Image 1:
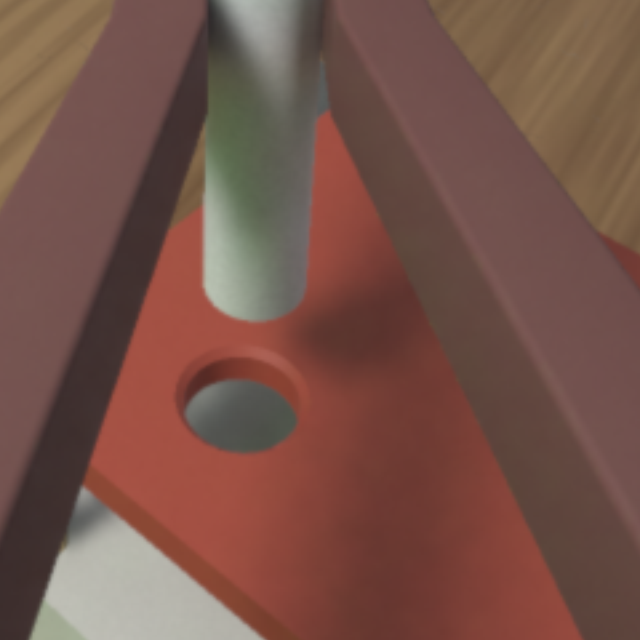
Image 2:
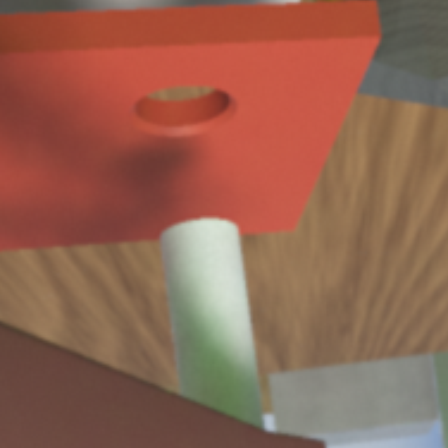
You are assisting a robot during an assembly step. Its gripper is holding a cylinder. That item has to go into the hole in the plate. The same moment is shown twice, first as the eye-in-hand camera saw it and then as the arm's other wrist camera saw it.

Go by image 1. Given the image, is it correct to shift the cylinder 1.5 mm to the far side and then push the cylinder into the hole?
No. That move goes the wrong way. Move the cylinder 1.5 mm to the near side. Then slide it straight in.
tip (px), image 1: [255, 282]
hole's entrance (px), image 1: [242, 397]
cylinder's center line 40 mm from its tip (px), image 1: [265, 5]
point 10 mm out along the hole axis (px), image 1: [246, 342]
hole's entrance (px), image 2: [183, 112]
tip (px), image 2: [198, 234]
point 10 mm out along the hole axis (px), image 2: [190, 175]
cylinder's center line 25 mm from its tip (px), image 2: [220, 394]
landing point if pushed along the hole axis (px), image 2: [185, 116]
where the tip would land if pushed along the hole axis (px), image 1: [247, 388]
